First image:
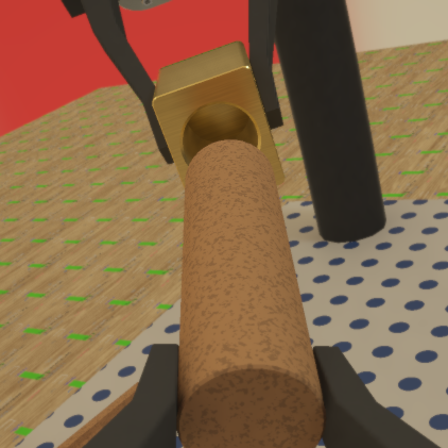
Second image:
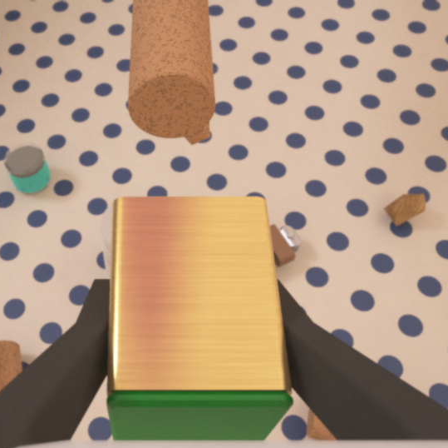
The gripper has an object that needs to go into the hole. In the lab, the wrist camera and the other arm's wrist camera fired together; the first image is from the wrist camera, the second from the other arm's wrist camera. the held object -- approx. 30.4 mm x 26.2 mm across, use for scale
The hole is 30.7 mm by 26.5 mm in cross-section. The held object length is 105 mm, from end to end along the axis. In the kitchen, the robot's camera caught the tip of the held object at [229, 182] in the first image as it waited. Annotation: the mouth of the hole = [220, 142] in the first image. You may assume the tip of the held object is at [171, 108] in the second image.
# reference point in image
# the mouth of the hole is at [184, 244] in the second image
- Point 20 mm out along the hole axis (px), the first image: [222, 160]
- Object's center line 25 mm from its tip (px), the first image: [233, 220]
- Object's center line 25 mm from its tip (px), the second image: [170, 54]
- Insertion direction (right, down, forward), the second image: [0.00, 0.86, -0.52]
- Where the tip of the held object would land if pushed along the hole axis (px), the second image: [176, 241]
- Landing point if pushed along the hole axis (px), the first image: [224, 135]

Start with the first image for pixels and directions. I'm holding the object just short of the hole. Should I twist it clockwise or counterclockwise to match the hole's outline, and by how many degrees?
Counterclockwise, 35 degrees.

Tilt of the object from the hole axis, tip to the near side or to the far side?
Near side

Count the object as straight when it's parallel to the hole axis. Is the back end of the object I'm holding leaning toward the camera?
No.

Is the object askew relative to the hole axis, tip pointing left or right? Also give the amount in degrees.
0 degrees

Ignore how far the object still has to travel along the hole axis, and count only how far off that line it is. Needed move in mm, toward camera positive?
-2.2 mm

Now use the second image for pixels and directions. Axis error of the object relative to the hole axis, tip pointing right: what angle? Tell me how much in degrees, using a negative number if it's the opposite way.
-1
